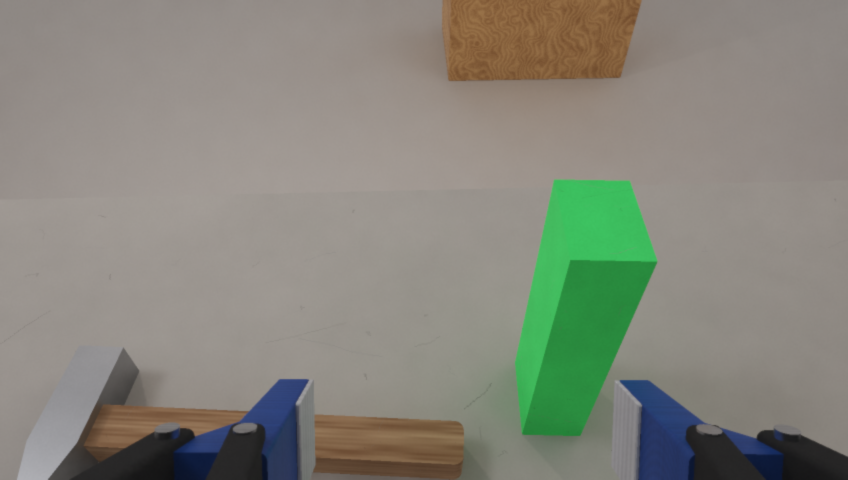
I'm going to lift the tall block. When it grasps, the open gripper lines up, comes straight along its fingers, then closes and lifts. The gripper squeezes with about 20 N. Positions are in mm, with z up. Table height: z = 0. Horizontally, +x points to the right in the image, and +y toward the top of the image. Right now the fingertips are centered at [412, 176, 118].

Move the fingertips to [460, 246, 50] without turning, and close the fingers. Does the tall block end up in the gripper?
Yes

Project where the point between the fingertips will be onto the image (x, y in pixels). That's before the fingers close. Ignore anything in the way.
[558, 342]

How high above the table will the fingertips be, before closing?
50 mm

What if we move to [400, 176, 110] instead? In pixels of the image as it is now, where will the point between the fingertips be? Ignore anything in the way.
[414, 436]

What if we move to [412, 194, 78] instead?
[454, 429]
